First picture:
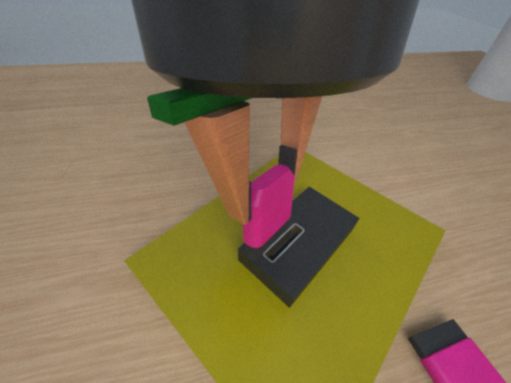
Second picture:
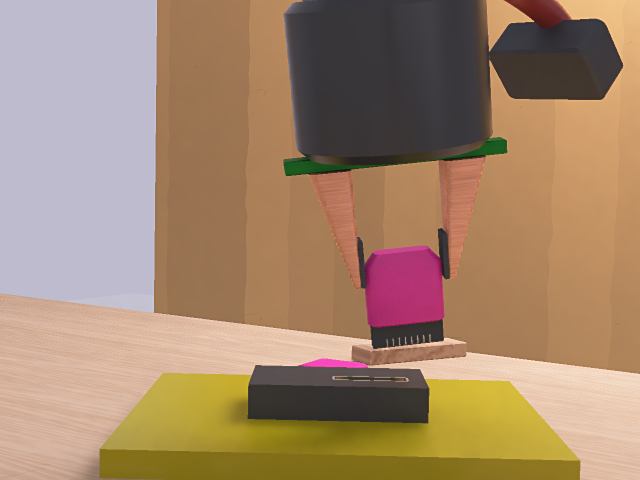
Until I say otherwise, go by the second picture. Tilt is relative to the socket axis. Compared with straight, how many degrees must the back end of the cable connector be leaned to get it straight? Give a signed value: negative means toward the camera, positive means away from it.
+10°

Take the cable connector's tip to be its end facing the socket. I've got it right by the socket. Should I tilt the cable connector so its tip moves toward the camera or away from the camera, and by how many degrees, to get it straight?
Tip toward the camera, 10°

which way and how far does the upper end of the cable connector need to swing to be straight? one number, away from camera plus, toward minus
+10°

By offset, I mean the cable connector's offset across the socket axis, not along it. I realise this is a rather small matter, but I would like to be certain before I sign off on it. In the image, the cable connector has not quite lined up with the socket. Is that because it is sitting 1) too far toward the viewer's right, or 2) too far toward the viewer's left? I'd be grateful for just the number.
1

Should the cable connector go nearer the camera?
No

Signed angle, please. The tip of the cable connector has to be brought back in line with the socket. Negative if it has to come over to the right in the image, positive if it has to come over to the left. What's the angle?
6°

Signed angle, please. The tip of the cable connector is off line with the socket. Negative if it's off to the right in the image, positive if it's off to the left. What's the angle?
-6°

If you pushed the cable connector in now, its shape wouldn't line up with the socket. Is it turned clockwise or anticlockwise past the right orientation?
It's turned anticlockwise past it.

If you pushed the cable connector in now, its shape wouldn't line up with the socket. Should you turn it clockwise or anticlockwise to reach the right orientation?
Turn it clockwise.
